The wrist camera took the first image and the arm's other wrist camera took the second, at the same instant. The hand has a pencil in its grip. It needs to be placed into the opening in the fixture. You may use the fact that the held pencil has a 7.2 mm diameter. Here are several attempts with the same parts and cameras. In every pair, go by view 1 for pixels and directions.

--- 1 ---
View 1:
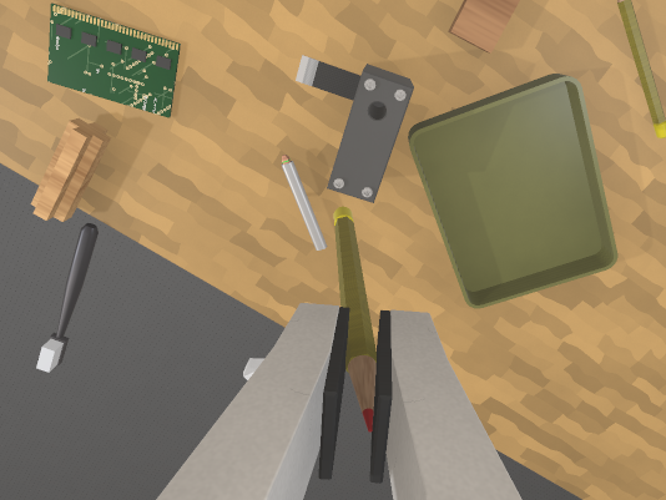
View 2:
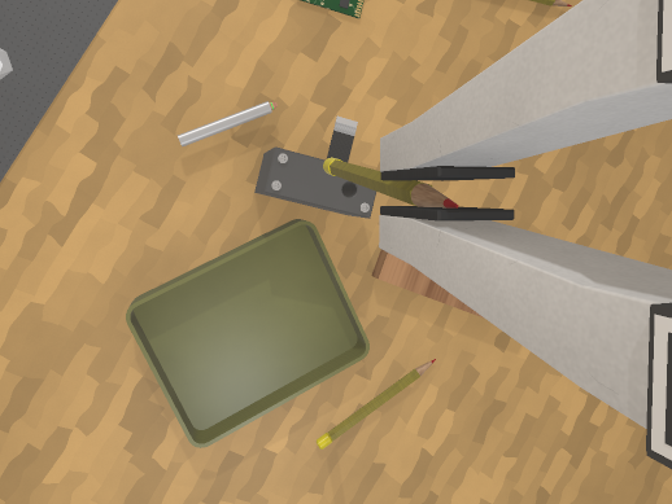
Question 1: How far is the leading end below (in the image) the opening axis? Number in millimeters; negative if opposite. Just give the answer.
29.7
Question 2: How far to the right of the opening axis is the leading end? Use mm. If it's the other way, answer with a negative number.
-12.5
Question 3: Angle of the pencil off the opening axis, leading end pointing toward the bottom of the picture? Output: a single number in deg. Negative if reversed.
-1
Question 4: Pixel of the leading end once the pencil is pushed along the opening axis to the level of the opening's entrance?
(354, 167)
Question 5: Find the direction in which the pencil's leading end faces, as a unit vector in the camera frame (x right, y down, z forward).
[-0.14, -0.37, 0.92]

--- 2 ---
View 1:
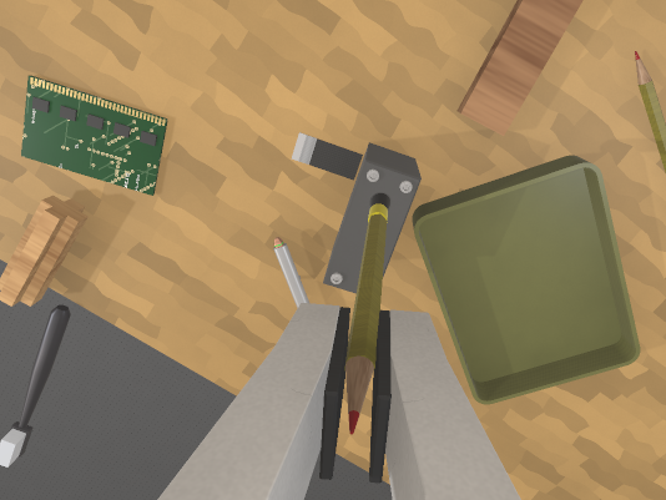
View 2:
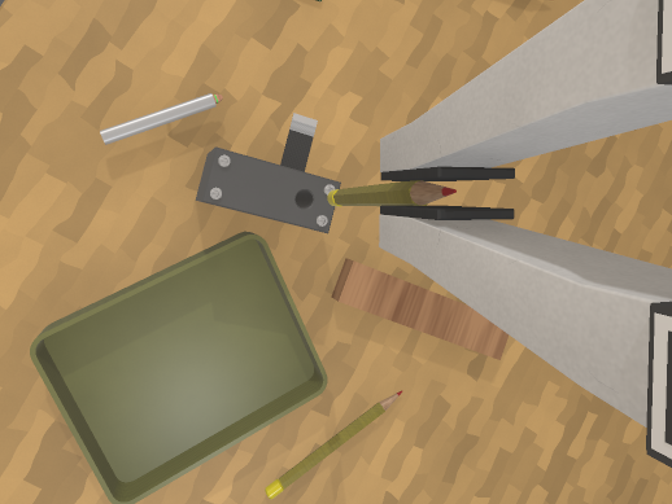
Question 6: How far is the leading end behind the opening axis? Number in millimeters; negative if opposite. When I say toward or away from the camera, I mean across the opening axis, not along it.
-5.3
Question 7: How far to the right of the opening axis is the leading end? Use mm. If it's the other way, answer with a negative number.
-0.7
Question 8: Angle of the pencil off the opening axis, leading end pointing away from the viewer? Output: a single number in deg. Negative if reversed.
-5
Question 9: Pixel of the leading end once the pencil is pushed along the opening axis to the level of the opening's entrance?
(379, 191)
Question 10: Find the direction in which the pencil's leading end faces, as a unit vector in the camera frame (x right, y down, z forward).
[0.04, -0.38, 0.92]

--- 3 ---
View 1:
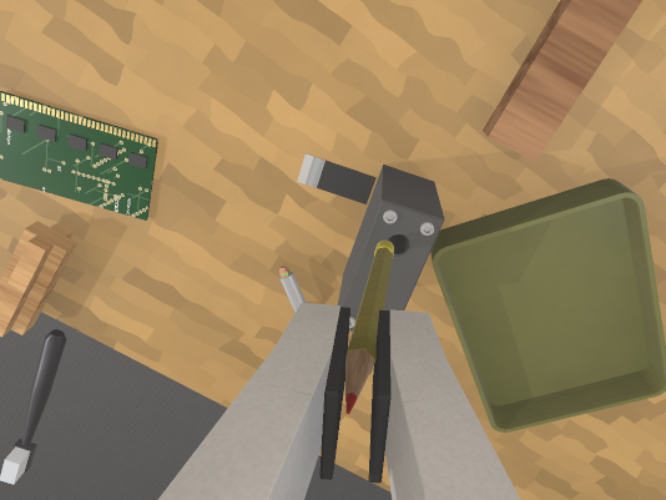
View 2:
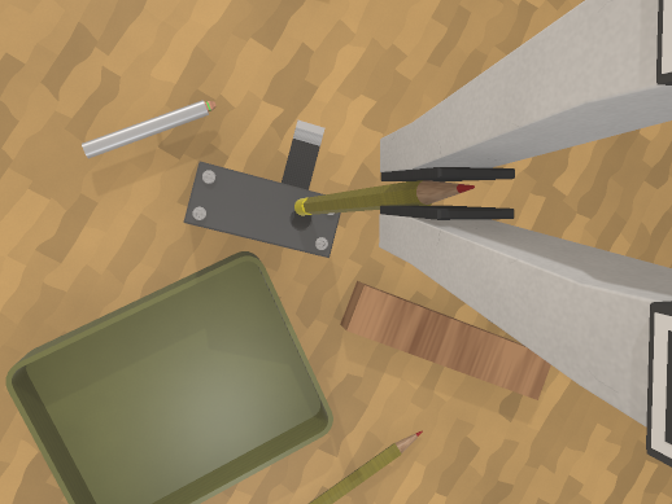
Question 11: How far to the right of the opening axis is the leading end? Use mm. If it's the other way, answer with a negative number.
-5.4
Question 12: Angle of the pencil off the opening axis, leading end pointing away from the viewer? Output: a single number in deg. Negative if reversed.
12
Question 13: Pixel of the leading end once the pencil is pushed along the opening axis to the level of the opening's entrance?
(385, 245)
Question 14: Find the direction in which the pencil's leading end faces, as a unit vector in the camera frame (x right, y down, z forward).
[0.07, -0.19, 0.98]

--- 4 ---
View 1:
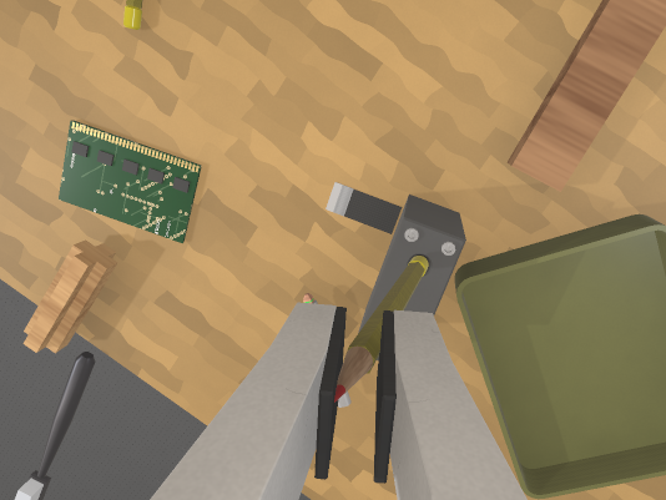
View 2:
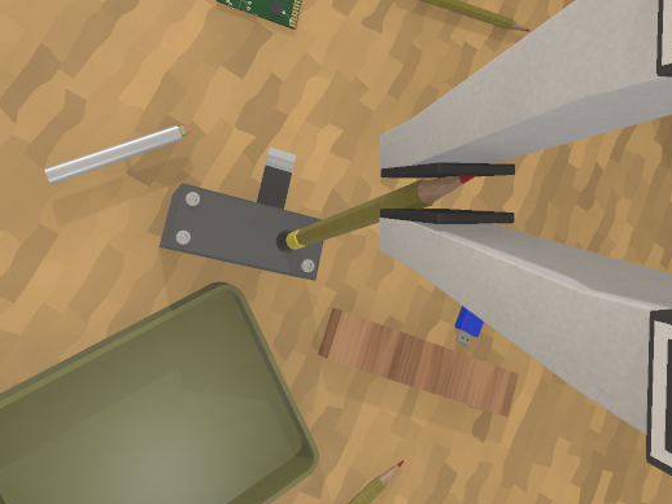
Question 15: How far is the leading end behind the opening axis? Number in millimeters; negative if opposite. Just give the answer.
-1.7
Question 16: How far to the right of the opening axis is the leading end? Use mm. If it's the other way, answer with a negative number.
0.0
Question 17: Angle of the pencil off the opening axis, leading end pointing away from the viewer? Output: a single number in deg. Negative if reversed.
6
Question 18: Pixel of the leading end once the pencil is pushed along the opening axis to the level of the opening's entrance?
(419, 261)
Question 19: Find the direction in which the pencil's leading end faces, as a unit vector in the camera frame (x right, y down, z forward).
[0.23, -0.11, 0.97]

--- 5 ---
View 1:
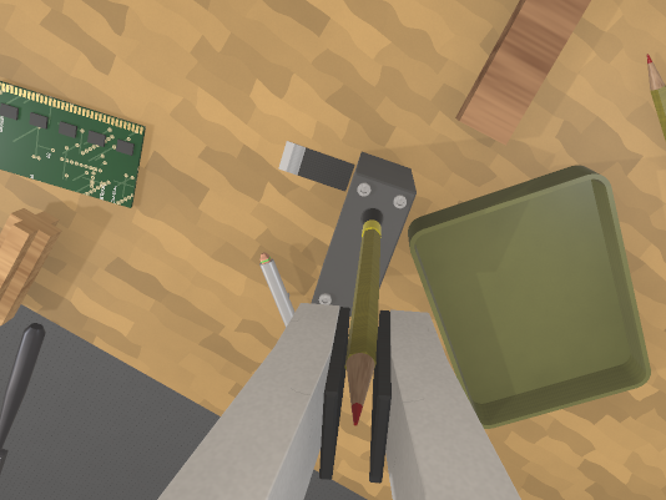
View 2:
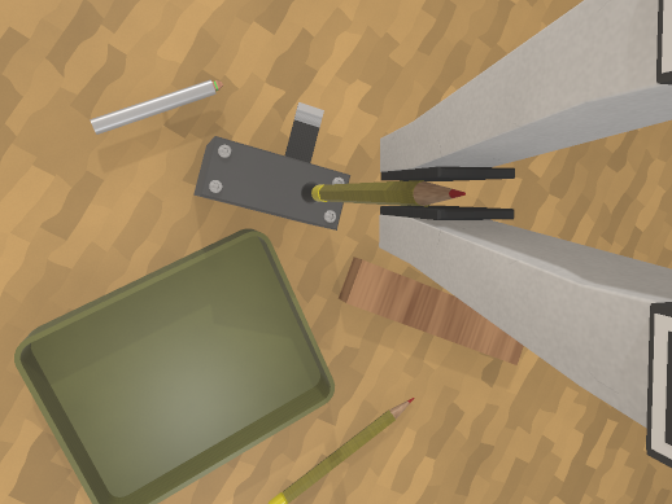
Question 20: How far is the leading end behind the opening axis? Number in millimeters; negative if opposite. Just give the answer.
0.0
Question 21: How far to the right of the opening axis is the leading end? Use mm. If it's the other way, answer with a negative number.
0.0
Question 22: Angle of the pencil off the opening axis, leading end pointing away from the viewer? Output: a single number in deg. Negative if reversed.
0
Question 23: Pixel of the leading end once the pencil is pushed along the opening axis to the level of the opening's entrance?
(372, 218)
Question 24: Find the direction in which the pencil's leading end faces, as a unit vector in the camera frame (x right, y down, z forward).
[0.00, -0.30, 0.96]
